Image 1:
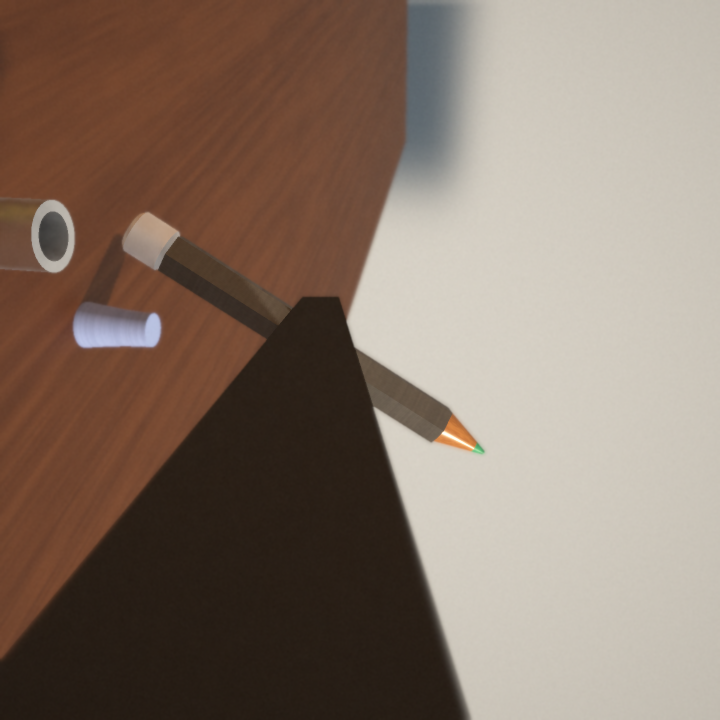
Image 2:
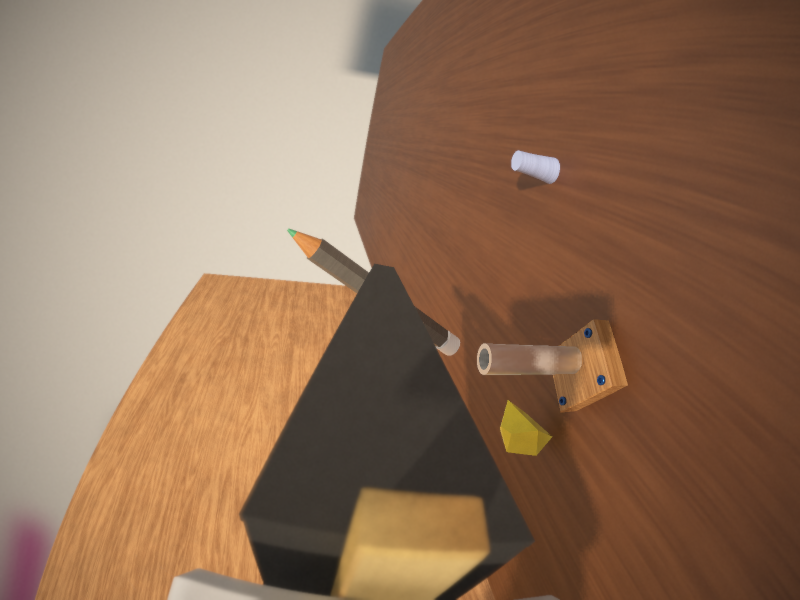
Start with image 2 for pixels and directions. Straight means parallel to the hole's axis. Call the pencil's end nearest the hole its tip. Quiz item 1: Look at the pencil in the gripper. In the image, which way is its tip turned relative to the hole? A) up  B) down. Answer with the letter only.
B
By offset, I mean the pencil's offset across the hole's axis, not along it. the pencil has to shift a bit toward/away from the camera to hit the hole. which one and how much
toward, 6 mm
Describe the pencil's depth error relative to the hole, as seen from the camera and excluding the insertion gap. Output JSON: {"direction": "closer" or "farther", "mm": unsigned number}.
{"direction": "farther", "mm": 6}
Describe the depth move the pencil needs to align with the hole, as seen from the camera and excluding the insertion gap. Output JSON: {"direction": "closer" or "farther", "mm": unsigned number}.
{"direction": "closer", "mm": 6}
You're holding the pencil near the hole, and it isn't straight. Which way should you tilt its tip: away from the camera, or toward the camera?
toward
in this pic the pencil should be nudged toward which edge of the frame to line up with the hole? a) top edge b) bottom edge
b
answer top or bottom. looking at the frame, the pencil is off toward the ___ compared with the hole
top
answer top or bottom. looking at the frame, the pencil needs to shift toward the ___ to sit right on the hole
bottom
